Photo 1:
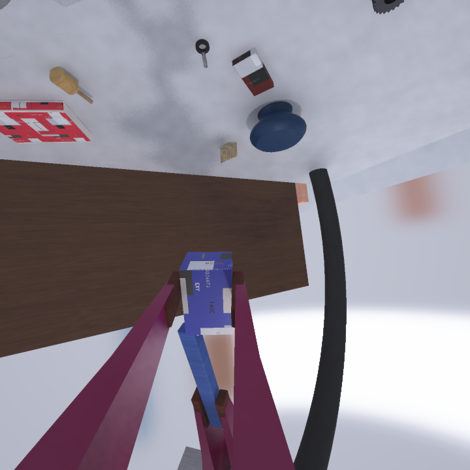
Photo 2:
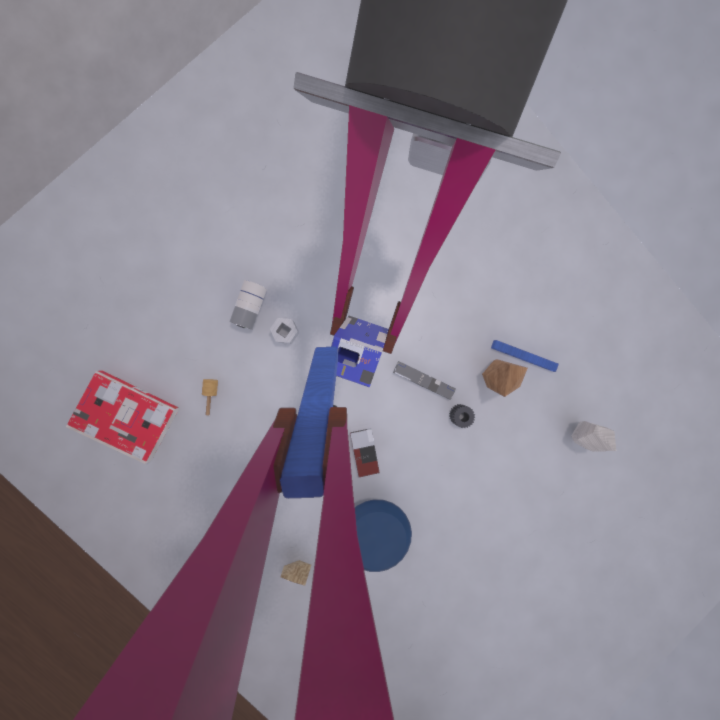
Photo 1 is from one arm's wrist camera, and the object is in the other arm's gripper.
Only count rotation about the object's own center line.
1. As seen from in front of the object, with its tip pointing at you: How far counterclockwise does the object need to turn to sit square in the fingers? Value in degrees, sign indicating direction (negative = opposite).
+1.7

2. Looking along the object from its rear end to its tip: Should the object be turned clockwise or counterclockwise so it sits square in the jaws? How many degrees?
1.7° clockwise

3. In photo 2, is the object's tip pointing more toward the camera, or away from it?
away
